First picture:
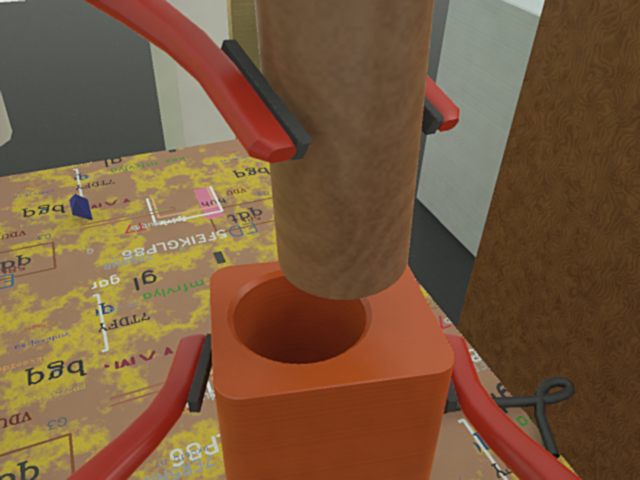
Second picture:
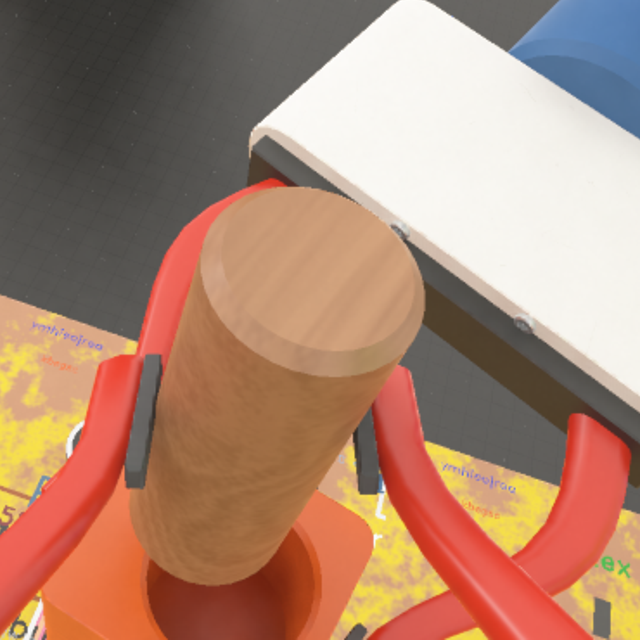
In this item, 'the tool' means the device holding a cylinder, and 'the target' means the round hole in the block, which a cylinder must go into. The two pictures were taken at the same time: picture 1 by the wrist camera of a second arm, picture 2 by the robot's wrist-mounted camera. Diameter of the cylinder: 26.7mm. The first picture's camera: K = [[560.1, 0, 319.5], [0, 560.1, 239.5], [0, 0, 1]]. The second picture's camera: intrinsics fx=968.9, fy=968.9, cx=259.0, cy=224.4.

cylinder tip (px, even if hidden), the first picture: (342, 260)
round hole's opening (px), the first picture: (299, 311)
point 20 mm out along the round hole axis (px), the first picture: (299, 236)
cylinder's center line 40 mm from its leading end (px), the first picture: (343, 76)
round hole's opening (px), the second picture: (232, 577)
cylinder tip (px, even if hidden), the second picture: (206, 509)
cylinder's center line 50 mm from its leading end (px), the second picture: (277, 356)
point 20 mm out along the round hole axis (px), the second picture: (246, 540)
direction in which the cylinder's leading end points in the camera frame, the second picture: [-0.22, 0.62, 0.76]
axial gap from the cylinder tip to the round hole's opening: 14.9 mm
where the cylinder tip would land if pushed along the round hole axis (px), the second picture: (199, 538)
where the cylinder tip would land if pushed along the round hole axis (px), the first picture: (340, 315)
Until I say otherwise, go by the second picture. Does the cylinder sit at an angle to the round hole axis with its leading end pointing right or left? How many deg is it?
left, 3.9 degrees
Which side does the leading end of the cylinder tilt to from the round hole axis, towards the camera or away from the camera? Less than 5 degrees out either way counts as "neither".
neither
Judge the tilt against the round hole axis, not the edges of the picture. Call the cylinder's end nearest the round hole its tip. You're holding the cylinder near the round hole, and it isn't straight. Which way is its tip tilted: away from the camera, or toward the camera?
toward
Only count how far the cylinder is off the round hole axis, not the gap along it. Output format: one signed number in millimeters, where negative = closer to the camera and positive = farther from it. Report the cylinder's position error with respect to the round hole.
4.7
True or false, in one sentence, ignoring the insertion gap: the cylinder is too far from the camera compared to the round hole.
True, it is too far from the camera.
